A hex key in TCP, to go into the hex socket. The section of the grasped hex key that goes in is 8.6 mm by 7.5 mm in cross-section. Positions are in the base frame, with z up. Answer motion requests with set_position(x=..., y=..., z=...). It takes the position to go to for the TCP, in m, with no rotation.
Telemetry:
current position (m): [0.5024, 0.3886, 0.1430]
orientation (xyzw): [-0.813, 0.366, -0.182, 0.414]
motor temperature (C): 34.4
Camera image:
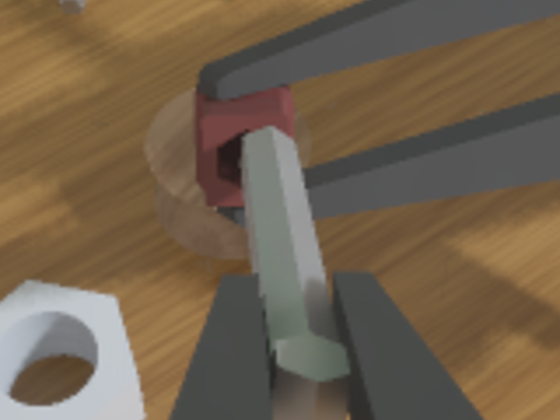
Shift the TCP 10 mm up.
set_position(x=0.5024, y=0.3886, z=0.1530)
